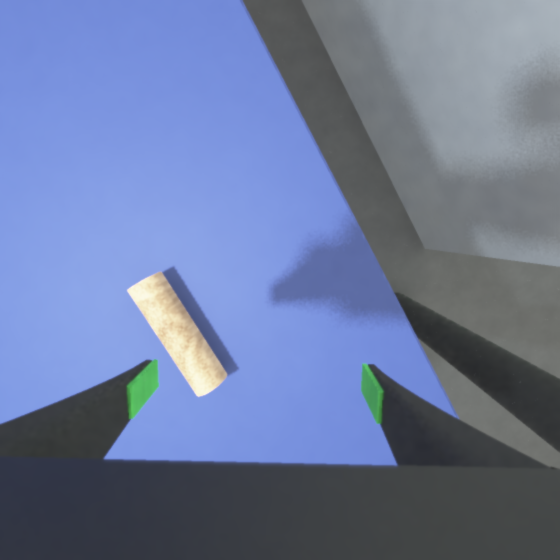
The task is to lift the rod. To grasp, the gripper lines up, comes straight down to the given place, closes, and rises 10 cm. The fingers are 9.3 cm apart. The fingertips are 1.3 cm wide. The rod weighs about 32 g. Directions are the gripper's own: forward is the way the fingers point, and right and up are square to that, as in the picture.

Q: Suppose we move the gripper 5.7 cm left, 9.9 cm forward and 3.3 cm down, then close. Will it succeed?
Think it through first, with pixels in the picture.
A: Open fingertips: [134, 357] and [255, 359]
Their height above the table: 1.0 cm
Way in: clear.
The fingers overlap it by 1.7 cm from their tips.
Width at the pads: 3.7 cm
Once gripped, the pads press on it about 10° from head-on.
Weight: about 32 g
Center of mass: [179, 333], 2.5 cm horizontally from the middle of where it's gripped
The pads can hold that.
Answer: Yes.

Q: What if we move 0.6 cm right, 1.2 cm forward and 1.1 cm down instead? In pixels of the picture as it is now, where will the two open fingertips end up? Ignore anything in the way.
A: [181, 383] and [367, 387]

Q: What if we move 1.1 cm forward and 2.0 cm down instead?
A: [168, 402] and [354, 405]

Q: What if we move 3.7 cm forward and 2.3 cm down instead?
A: [183, 383] and [344, 386]

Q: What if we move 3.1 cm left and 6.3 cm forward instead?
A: [146, 330] and [290, 333]
